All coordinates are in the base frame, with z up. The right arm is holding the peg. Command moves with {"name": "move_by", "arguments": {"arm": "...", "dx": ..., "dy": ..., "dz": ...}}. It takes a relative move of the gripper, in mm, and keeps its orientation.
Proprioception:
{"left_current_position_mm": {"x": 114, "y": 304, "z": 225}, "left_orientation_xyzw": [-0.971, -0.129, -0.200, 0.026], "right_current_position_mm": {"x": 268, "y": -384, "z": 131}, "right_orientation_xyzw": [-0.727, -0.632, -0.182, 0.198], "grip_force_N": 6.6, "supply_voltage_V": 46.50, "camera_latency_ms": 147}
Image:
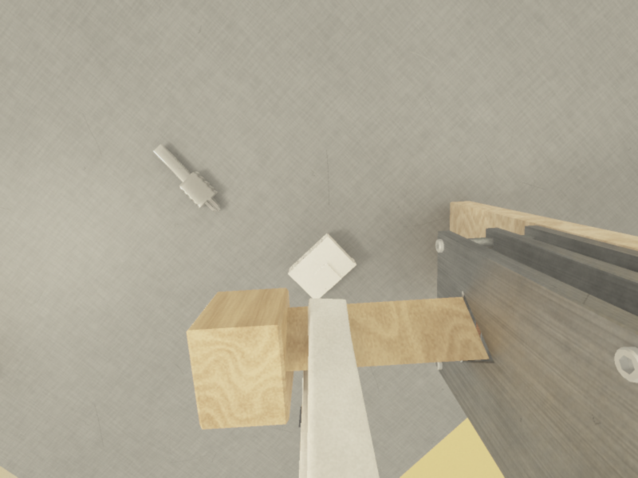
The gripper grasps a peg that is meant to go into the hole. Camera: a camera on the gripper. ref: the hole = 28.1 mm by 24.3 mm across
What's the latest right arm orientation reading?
[-0.727, -0.632, -0.182, 0.198]
